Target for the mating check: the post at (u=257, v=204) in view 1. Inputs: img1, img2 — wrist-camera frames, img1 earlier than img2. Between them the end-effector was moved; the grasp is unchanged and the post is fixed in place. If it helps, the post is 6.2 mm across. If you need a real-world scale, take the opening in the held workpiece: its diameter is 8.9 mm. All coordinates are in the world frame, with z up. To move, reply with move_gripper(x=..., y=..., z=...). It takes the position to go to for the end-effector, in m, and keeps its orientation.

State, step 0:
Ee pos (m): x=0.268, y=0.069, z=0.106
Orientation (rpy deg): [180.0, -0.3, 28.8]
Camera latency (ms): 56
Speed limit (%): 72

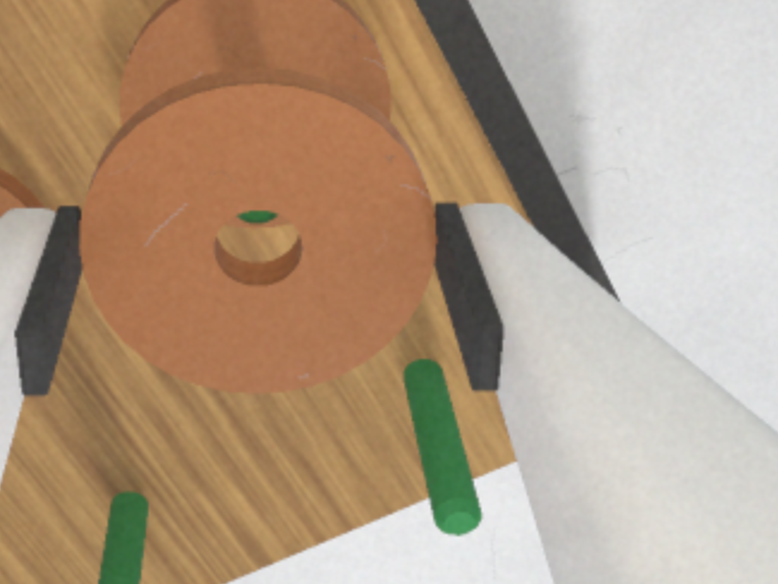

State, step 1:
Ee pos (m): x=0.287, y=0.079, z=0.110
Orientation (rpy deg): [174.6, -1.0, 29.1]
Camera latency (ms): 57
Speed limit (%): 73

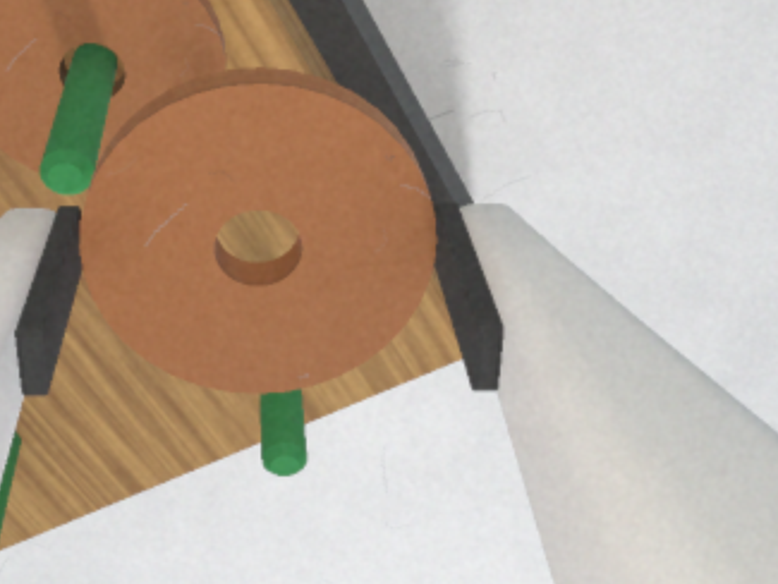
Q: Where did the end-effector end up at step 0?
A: x=0.268, y=0.069, z=0.106

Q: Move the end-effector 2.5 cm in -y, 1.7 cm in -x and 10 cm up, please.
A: move_gripper(x=0.270, y=0.054, z=0.210)
